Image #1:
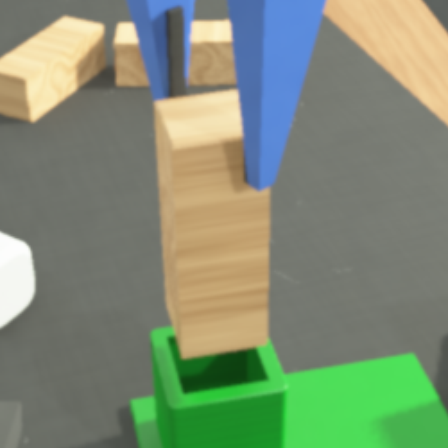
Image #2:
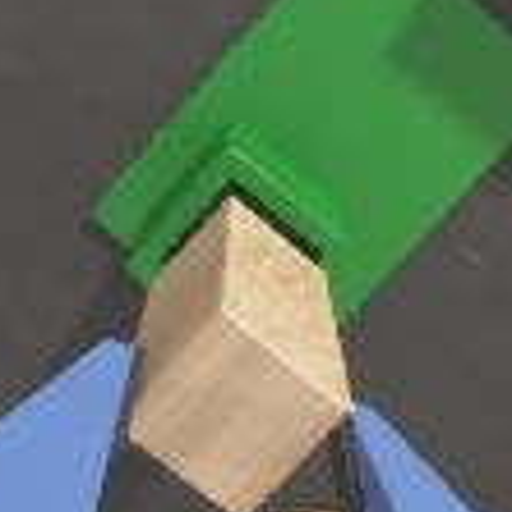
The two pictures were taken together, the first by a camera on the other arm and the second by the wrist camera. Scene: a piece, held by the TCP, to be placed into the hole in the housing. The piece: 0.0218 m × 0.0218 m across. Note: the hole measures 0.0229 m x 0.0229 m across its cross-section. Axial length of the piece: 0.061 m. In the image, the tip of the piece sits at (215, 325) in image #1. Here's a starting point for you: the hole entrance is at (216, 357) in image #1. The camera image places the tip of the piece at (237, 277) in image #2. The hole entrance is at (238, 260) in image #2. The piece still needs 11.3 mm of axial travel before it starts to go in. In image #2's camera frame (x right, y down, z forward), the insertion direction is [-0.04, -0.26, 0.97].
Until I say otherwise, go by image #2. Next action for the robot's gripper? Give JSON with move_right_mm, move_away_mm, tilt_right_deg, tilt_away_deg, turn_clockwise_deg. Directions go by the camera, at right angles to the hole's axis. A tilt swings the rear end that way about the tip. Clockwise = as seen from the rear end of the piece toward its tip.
{"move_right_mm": 0.1, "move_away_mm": 0.0, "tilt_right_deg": 0, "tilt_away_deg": 0, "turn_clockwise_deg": 0}
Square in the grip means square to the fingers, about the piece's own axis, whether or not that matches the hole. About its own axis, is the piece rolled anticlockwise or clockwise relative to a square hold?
Clockwise
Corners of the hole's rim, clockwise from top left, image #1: (166, 336), (247, 323), (269, 380), (182, 394)
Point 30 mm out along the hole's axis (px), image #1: (214, 268)
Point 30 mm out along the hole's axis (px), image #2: (237, 311)
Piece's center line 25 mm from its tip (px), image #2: (235, 324)
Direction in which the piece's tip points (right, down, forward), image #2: [-0.04, -0.26, 0.97]
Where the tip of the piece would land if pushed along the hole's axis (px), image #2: (238, 260)
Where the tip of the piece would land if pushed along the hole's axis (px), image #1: (216, 357)
